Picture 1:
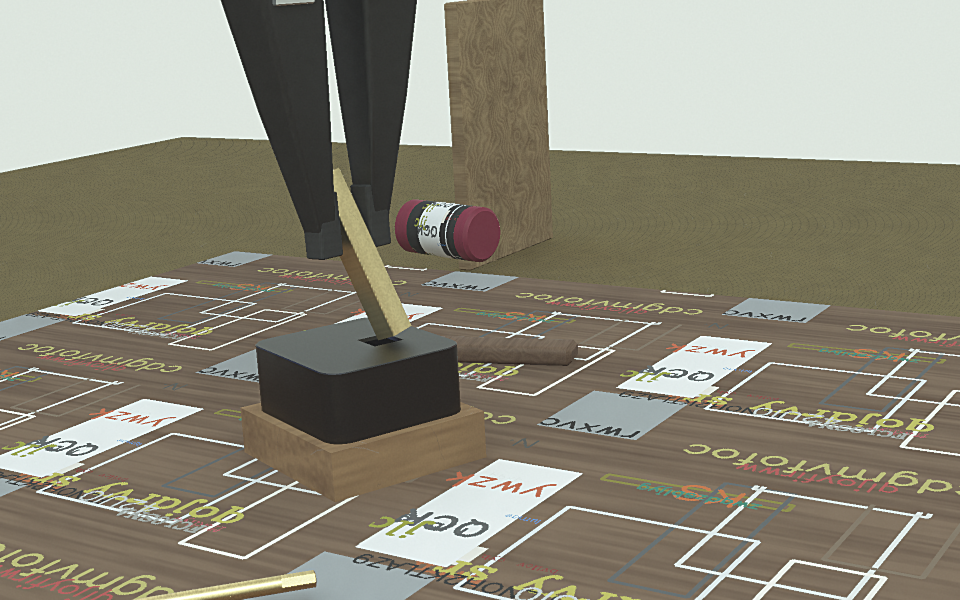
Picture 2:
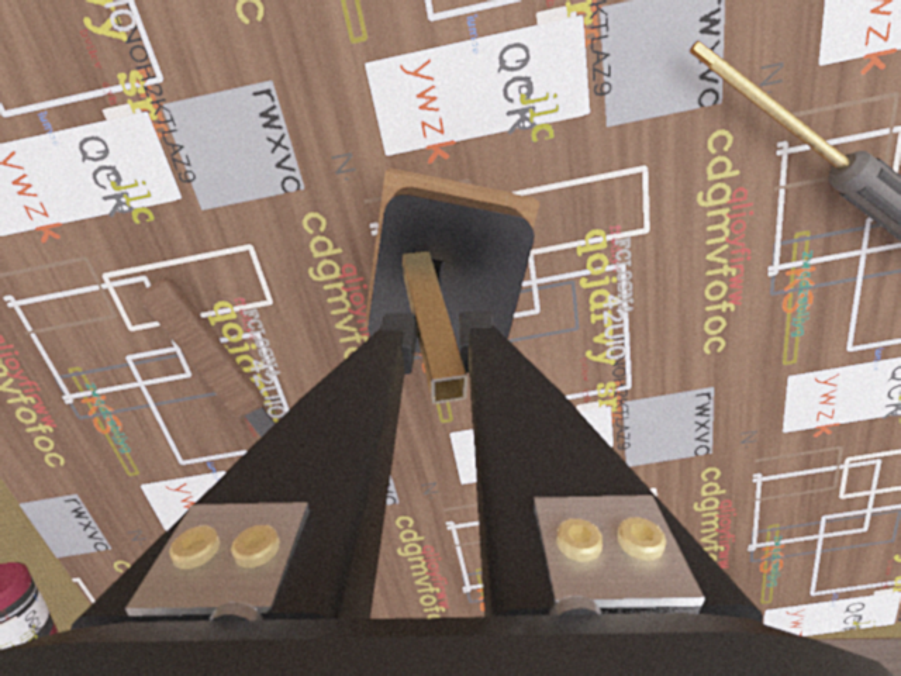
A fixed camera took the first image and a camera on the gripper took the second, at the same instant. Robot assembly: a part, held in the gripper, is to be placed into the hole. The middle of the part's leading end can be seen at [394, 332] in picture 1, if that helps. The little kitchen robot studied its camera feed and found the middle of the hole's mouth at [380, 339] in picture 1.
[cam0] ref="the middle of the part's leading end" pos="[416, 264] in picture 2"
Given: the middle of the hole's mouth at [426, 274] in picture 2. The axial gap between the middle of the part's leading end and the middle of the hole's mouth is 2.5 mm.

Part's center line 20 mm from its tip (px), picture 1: [372, 283]
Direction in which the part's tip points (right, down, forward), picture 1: [0.40, 0.90, 0.14]
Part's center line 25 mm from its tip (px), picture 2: [426, 305]
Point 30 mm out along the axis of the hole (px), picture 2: [422, 299]
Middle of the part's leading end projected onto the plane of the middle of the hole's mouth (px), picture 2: [416, 262]
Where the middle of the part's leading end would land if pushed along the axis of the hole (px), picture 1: [395, 339]

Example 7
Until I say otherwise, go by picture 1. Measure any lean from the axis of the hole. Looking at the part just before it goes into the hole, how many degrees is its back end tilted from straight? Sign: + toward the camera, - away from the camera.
-7°

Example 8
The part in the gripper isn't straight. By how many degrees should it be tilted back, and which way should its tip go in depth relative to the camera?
7°, tip away from the camera

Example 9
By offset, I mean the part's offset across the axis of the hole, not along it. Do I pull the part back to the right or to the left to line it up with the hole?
left

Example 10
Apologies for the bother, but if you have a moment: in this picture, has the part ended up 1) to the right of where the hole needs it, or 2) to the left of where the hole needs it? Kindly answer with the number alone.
1

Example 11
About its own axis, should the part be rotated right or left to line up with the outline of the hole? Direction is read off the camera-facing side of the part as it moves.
Left

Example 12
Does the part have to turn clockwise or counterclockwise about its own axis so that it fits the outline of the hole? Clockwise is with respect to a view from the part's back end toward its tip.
Clockwise

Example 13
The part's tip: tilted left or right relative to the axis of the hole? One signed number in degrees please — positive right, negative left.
20

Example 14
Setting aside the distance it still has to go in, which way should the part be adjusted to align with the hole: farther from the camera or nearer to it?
Farther

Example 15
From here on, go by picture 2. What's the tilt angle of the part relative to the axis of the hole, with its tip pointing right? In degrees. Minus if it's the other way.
-14

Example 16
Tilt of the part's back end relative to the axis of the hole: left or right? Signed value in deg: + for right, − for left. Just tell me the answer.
14

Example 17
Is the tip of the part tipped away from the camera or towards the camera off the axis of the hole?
Towards

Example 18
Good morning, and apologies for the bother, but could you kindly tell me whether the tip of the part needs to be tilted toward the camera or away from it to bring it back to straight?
Away
